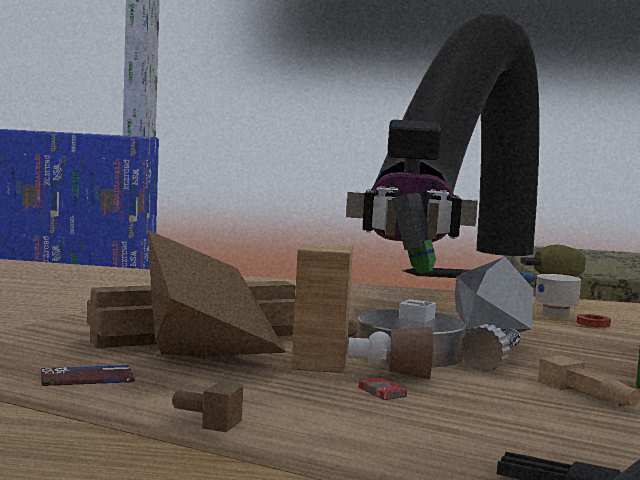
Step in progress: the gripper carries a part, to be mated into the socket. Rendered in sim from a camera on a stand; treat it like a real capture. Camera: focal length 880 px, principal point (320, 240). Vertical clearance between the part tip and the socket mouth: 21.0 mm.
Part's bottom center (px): (425, 272)
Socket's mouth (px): (417, 303)
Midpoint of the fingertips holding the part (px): (412, 219)
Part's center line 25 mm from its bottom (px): (415, 236)
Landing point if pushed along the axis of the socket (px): (423, 302)
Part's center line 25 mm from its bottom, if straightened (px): (427, 235)
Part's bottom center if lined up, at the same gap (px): (419, 272)
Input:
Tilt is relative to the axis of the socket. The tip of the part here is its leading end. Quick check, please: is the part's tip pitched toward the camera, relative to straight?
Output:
Yes
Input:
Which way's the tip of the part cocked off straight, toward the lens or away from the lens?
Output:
Toward
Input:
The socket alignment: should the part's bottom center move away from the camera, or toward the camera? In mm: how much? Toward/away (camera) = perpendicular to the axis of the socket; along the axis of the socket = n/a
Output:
Hard to tell from this view: somewhere between 7.0 mm toward and 9.0 mm away. I'd look again from closer, or from another side.
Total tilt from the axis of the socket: 19°
